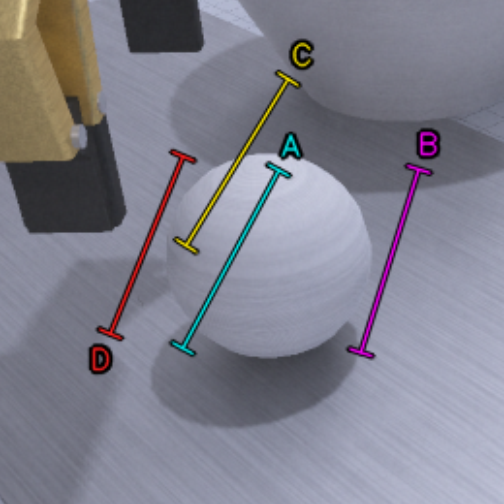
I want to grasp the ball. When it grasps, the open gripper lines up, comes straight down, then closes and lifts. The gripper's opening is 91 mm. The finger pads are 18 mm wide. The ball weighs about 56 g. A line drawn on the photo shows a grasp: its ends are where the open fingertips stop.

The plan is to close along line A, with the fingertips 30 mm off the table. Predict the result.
It's held firmly, and lifts cleanly.
